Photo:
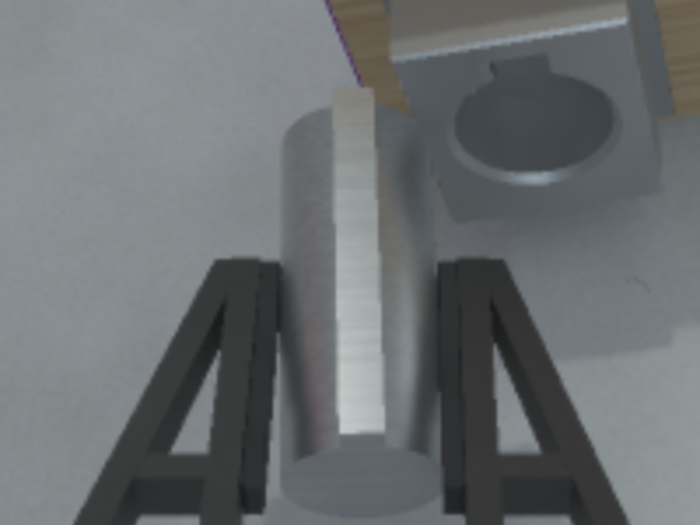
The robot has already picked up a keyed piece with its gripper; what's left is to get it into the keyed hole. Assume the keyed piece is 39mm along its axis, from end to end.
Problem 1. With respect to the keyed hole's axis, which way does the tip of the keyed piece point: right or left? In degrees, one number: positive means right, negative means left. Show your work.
Tip at (355, 148)
30 mm back along its center line: (361, 400)
If it were straight, that would be at (350, 394)
The difference has a component of 11.0 px right
At about 10.41 px/mm, that's 11.0 / 10.41 = 1.1 mm
Its back end leans asin(1.1 / 30) = 2° that way, so its tip points left
=> -2

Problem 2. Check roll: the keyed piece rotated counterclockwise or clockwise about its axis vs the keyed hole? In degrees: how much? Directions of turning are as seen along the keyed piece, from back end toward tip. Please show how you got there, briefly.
Across its tip, its midline runs from (281, 150) to (428, 146)
Matched to the keyed hole, that would run from (284, 161) to (426, 135)
So it's rolled about 14° clockwise
=> Clockwise, 14°

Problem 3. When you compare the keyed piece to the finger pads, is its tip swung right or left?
Left

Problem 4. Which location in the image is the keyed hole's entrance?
(534, 131)

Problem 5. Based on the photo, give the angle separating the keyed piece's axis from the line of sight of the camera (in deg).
54°

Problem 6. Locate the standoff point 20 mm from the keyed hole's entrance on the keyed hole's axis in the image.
(542, 290)

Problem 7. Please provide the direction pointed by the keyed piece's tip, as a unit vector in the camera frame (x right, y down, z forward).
[-0.04, -0.85, 0.53]

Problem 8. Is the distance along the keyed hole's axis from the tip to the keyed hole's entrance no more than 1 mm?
Yes

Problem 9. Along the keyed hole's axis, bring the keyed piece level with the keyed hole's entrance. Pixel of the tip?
(355, 144)
